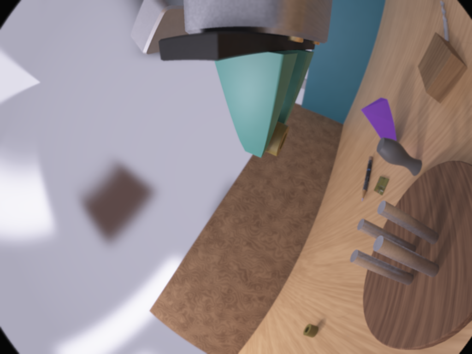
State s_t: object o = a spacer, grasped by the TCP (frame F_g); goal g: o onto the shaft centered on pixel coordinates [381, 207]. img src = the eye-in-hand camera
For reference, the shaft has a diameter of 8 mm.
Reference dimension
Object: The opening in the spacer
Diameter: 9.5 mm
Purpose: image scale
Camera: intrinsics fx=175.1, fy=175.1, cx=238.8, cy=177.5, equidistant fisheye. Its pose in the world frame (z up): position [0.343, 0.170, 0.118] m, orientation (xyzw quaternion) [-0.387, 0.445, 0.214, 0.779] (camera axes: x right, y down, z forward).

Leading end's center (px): (283, 141)
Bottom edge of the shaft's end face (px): (378, 213)
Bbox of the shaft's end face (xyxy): [377, 200, 385, 213]
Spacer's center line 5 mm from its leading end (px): (274, 137)
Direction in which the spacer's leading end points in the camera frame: [0.87, 0.42, -0.25]
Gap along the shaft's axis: 65.5 mm
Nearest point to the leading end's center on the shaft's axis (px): (277, 156)
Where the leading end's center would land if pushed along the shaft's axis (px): (388, 192)
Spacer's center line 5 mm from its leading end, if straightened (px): (274, 137)
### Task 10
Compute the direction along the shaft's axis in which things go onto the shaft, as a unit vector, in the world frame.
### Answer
[0.00, 0.00, -1.00]
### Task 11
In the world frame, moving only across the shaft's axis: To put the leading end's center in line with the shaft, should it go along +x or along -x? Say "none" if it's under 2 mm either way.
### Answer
-x
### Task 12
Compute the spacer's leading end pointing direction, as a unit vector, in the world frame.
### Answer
[0.03, 0.05, -1.00]
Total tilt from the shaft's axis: 3.4 deg
